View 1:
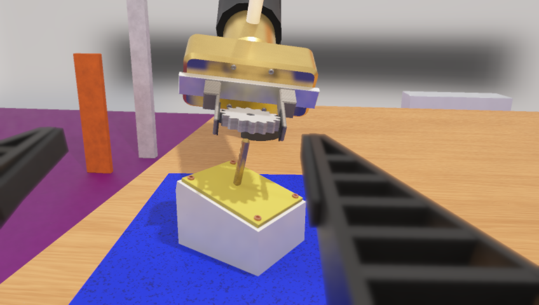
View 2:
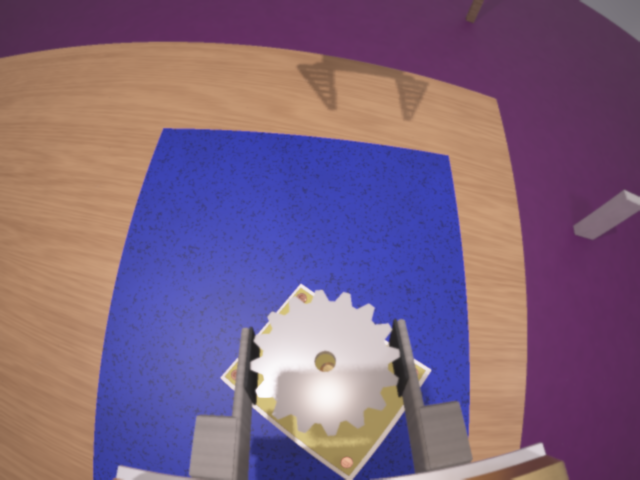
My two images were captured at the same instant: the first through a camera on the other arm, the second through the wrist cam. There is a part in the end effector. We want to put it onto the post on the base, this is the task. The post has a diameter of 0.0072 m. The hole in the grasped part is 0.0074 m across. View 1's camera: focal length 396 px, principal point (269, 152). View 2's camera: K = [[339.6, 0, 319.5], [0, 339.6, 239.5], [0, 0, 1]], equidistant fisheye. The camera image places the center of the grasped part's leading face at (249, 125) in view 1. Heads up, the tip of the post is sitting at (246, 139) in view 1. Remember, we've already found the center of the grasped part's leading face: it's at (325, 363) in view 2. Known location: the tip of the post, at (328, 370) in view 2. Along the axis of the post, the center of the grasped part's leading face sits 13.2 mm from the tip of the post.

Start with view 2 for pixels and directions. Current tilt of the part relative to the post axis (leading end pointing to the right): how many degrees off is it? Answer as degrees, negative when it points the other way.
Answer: -5
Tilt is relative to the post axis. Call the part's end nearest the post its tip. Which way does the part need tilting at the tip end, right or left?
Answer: Right
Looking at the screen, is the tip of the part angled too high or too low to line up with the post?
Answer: Too high
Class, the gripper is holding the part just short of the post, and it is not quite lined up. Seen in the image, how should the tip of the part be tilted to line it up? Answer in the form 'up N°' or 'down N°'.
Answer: down 6°
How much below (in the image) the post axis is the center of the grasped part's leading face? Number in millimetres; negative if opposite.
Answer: -0.1
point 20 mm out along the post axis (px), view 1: (250, 117)
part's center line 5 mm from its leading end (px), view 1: (250, 119)
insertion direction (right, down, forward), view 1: [-0.21, 0.89, 0.40]
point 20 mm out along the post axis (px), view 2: (323, 360)
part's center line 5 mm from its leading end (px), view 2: (325, 362)
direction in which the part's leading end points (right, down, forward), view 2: [0.02, 0.44, 0.90]
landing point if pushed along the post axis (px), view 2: (328, 369)
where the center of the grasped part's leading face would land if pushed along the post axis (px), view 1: (246, 139)
